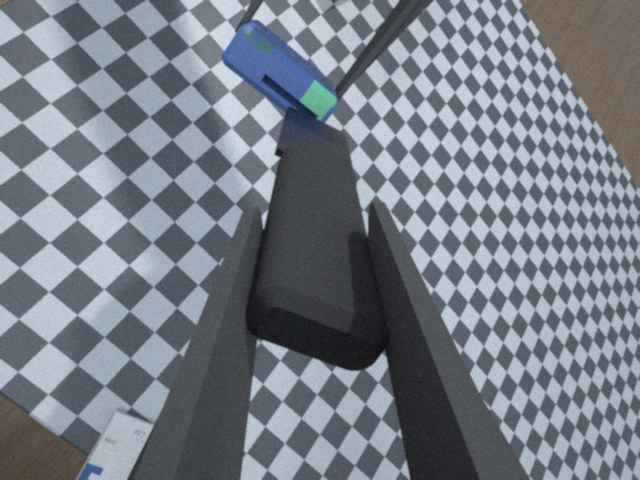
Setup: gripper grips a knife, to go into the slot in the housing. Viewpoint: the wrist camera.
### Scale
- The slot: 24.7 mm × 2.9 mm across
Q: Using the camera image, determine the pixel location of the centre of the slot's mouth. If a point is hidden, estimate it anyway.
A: (290, 98)
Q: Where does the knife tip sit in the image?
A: (315, 120)
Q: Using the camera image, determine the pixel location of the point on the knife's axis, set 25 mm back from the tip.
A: (316, 138)
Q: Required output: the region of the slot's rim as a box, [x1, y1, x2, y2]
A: [260, 73, 318, 122]
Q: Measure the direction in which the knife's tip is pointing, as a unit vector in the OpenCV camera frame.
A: [-0.01, -0.48, 0.88]
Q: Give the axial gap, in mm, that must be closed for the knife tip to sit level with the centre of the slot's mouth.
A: Hard to tell from nearly end-on: roughly 0 to 6 mm. A look from the side would settle it.
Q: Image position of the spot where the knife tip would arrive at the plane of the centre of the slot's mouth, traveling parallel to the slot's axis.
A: (315, 119)
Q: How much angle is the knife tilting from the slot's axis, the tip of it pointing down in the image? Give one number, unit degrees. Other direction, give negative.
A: 1
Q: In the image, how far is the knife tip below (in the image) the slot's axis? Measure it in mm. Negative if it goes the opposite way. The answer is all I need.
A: 7.6
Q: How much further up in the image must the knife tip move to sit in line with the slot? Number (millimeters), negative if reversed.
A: 7.6
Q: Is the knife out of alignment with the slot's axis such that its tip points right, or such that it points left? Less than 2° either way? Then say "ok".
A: ok
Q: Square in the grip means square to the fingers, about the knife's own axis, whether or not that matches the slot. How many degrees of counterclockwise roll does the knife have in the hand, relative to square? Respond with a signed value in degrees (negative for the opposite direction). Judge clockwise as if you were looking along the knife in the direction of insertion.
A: -28
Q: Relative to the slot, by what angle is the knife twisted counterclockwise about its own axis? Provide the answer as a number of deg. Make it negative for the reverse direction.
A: 12
